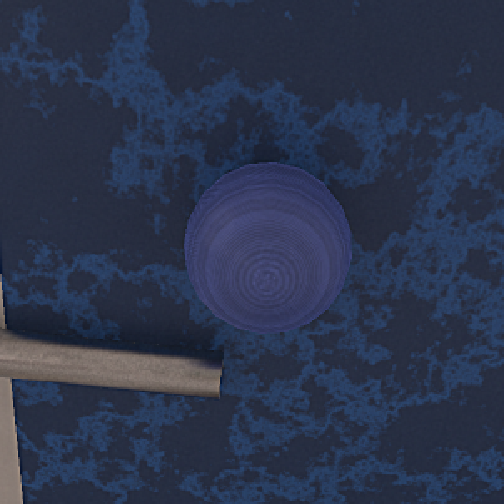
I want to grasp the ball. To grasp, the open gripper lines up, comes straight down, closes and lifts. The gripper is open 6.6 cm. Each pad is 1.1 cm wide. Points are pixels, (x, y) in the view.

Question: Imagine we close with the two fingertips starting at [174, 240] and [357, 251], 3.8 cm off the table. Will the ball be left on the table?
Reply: No
